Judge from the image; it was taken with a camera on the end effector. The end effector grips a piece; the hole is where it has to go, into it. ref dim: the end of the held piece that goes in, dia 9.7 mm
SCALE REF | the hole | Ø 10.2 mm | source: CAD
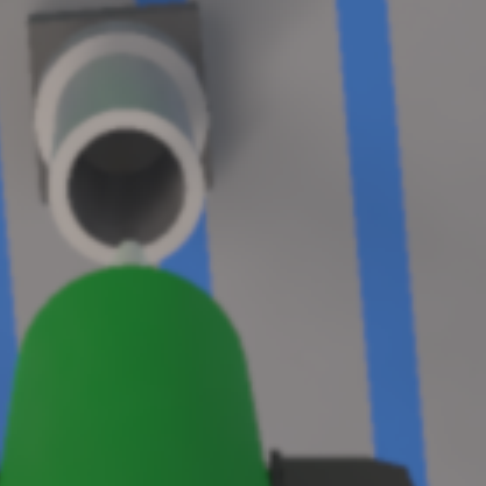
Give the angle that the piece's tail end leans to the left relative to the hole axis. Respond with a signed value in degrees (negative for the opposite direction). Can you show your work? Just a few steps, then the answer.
Leading end at (129, 252)
30 mm back along its center line: (131, 371)
If it were straight, that would be at (137, 358)
The difference has a component of 6.2 px to the left
At about 14.7 px/mm, that's 6.2 / 14.7 = 0.4 mm
Its tail end leans asin(0.4 / 30) = 1° that way, so its leading end points to the right
Final answer: 1
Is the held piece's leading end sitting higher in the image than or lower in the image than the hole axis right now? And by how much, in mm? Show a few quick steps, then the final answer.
Leading end at (129, 252), hole at (126, 188)
Gap along the axis ≈ 6.6 mm
Pushed straight in, it lands at (128, 233)
Its miss has a component of 45.1 px toward the bottom of the picture
Scale that way ≈ 11.97 px/mm
Offset = 45.1 / 11.97 = 3.8 mm
Final answer: 3.8 mm lower
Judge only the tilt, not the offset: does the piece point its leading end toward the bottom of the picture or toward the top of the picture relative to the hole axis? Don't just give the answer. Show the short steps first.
Leading end at (129, 252)
30 mm back along its center line: (131, 371)
If it were straight, that would be at (137, 358)
The difference has a component of 13.2 px toward the bottom of the picture
At about 15.03 px/mm, that's 13.2 / 15.03 = 0.9 mm
Its tail end leans asin(0.9 / 30) = 2° that way, so its leading end points toward the top of the picture
Final answer: up
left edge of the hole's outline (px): (66, 188)
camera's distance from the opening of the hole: 19.1 cm
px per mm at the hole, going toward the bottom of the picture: 12.0
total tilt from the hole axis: 2 degrees
